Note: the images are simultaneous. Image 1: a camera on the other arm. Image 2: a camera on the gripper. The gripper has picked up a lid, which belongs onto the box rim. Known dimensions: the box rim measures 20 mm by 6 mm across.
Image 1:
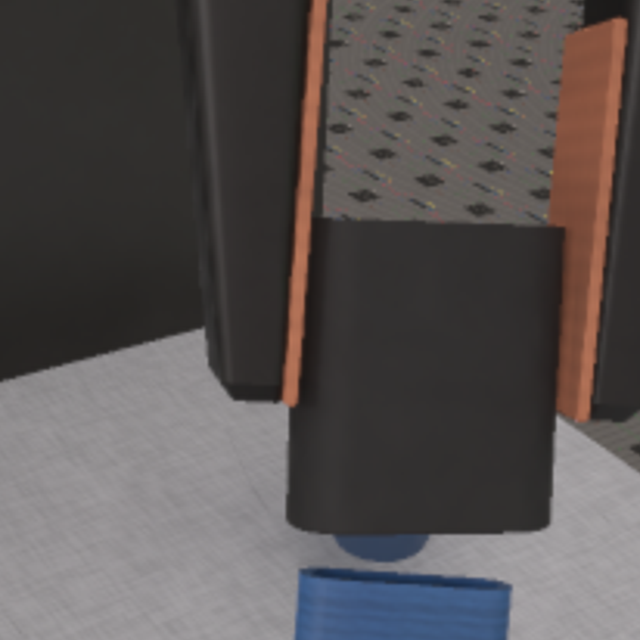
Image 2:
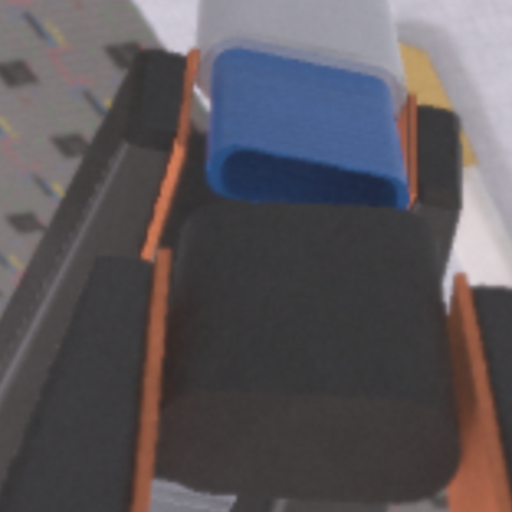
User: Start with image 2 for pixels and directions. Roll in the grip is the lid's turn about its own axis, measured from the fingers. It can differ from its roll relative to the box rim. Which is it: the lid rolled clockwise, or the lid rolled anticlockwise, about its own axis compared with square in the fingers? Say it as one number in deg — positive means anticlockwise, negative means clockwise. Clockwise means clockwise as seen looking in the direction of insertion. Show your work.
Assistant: Across its leading end, its midline runs from (180, 243) to (438, 254)
Square in the fingers, that would run from (180, 236) to (438, 262)
So it's rolled about 4° anticlockwise
Answer: 4
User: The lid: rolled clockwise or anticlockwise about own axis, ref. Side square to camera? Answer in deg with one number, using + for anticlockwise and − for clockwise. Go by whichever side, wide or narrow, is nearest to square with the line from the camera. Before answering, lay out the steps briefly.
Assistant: Across its leading end, its midline runs from (180, 243) to (438, 254)
Square to the camera, that would run from (180, 245) to (439, 252)
So it's rolled about 1° clockwise
Answer: -1
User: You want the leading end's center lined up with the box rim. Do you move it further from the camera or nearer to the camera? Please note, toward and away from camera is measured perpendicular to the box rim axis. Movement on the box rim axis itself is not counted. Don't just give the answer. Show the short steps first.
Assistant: Image 2: leading end at (308, 249), box rim at (308, 186)
Image 1: leading end at (419, 523), box rim at (405, 578)
Let g be the gap along the axis, d the offset away from image 2's camera, and s the offset to the right in image 2
s ≈ -0.5 mm
In image 2 it looks 5.8 mm out along the axis: 0.51 g + 0.86 d = 5.8
In image 1 it looks 5.0 mm out along the axis: 0.98 g - 0.17 d + 0.07 s = 5.0
Solving: g = 5.7 mm, d = 3.4 mm
Answer: Nearer
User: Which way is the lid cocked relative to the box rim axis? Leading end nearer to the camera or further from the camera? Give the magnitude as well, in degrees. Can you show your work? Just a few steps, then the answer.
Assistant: Leading end at (308, 249)
20 mm back along its center line: (306, 388)
If it were straight, that would be at (318, 382)
The difference has a component of 4.7 px further from the camera
At about 9.9 px/mm, that's 4.7 / 9.9 = 0.5 mm
Its back end leans asin(0.5 / 20) = 1° that way, so its leading end points nearer to the camera
Answer: Nearer, 1°
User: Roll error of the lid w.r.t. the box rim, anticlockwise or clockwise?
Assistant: Anticlockwise
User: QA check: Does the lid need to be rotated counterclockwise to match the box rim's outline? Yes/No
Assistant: No
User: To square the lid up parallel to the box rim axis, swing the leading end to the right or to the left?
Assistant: Left
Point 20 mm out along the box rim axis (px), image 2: (318, 308)
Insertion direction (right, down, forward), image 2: [0.02, -0.38, 0.93]
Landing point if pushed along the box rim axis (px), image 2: (306, 216)
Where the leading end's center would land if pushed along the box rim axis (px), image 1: (414, 585)
